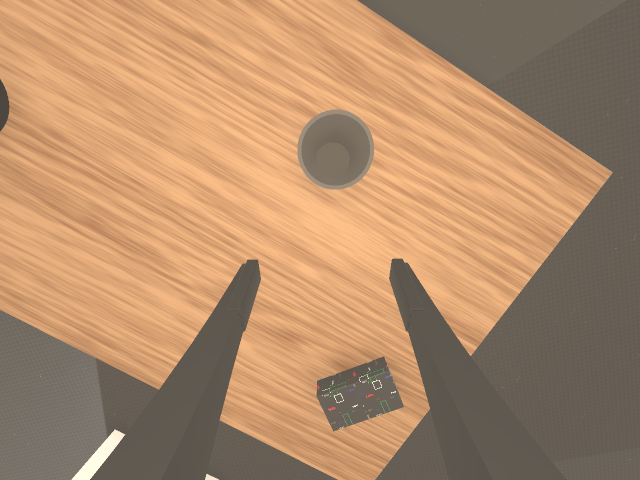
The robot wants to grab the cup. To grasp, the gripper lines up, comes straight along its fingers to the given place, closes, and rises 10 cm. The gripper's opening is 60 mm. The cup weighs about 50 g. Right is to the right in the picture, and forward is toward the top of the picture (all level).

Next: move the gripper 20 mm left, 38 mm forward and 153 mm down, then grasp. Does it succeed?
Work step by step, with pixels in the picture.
Open fingertips: (273, 186) and (335, 185)
Their height above the table: 56 mm
Way in: a finger hits the cup at (336, 188).
Answer: No

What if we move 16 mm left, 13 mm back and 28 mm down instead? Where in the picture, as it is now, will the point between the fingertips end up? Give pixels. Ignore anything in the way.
(297, 276)

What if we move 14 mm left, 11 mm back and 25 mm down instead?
(299, 275)
